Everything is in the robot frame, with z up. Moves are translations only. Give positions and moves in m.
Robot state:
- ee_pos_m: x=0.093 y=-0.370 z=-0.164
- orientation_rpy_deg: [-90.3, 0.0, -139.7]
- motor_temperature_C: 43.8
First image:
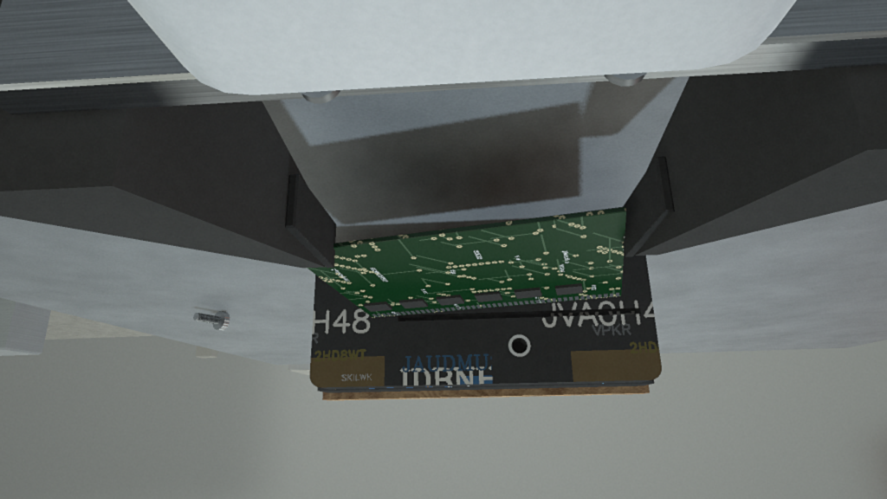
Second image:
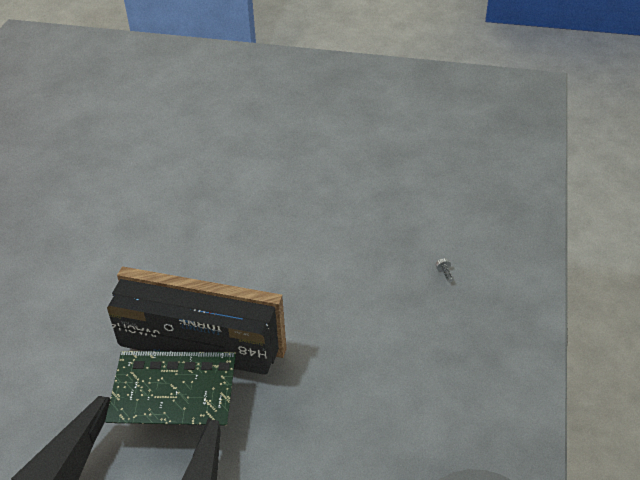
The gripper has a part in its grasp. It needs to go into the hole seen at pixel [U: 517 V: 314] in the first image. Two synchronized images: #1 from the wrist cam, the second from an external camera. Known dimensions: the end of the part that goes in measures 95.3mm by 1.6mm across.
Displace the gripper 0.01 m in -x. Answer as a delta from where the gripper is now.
x=-0.010 y=0.000 z=0.000
